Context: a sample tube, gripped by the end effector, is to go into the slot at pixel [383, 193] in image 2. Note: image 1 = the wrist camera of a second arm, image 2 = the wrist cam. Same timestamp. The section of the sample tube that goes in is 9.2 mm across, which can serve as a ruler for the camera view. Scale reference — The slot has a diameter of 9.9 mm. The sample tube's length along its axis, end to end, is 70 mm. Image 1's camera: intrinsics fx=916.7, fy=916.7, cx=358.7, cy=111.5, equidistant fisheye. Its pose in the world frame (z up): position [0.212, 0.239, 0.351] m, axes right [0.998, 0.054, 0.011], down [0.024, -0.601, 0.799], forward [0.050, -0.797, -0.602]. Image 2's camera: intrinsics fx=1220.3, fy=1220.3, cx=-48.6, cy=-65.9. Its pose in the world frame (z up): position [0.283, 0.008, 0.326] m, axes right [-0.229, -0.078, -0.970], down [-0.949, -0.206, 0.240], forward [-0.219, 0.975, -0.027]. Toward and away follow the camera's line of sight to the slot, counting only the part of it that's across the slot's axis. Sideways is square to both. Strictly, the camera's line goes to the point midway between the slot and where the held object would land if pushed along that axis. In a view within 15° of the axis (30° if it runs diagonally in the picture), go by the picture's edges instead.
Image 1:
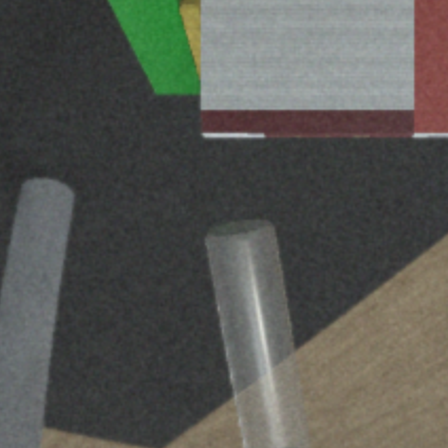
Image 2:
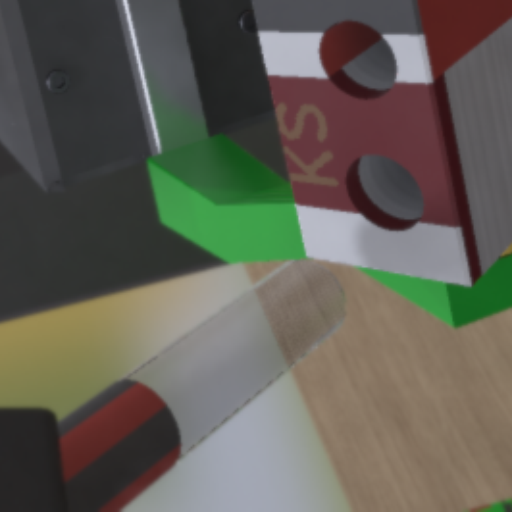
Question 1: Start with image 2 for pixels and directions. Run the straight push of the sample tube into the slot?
Not yet. Tilt the sample tube's back end 3 degrees down in the image and 8 degrees farther from the camera, pivoting on its tip. Shift the sample tube 3.0 mm up in the image and 8.2 mm closer to the camera. Then push it straight in.
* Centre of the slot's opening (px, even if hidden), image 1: (299, 130)
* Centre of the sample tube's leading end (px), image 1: (239, 227)
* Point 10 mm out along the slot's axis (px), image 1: (299, 205)
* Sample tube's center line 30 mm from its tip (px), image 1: (275, 433)
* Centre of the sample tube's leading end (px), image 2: (312, 294)
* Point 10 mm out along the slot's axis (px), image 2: (341, 230)
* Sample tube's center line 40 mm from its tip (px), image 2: (107, 451)
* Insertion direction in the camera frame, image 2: [0.71, -0.29, 0.64]
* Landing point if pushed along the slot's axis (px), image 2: (364, 246)
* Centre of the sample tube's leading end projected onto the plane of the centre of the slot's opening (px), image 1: (237, 132)
